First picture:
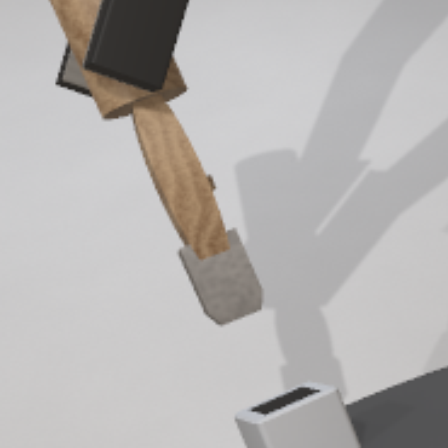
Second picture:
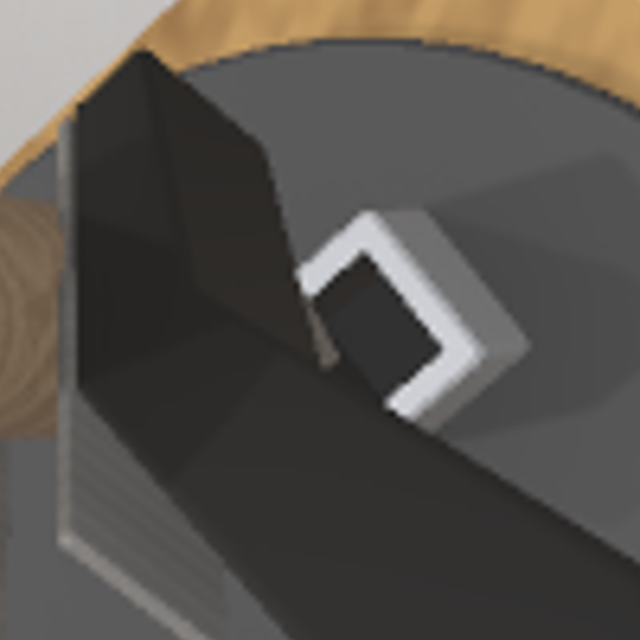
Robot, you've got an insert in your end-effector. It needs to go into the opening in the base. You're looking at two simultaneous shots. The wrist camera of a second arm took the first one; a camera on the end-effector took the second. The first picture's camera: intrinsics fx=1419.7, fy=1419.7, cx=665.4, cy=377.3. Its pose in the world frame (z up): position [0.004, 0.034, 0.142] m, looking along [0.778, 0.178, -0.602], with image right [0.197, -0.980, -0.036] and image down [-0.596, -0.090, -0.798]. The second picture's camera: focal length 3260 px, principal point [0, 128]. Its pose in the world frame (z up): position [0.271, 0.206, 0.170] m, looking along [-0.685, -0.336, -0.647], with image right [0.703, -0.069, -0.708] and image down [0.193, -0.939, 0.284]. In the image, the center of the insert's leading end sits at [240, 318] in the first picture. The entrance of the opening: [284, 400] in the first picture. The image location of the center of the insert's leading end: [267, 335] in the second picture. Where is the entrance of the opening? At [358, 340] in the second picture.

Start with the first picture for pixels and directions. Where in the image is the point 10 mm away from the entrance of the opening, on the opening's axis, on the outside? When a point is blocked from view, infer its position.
[257, 334]

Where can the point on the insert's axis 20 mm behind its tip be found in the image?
[179, 180]

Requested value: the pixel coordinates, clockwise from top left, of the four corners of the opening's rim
[249, 409], [301, 386], [320, 391], [266, 414]

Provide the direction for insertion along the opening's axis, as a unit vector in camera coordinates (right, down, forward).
[0.30, 0.92, 0.26]

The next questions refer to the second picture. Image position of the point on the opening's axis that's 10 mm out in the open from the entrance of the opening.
[299, 349]

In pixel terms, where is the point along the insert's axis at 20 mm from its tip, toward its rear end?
[159, 328]

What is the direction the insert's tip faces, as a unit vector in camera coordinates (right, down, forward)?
[0.37, 0.08, 0.92]

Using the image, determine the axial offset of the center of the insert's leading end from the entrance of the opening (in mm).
12.9

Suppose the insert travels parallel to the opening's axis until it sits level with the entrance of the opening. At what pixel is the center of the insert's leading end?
[345, 323]

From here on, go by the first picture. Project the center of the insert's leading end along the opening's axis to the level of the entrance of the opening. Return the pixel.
[275, 404]

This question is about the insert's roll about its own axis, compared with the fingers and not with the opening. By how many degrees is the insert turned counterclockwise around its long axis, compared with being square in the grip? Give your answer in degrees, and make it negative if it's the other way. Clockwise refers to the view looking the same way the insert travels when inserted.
-9.3

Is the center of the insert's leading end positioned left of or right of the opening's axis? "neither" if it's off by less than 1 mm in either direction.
Left

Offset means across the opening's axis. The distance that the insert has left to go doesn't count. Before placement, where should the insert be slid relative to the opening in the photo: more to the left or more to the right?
It should be slid more to the right.

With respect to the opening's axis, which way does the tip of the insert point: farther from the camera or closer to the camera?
Closer

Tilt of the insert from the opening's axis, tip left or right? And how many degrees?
1.8° right

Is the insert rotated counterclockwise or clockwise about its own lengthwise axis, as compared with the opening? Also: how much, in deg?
9.3° clockwise

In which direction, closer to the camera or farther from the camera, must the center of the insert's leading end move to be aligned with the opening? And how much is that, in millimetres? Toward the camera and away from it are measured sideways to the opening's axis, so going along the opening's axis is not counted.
0.3 mm farther
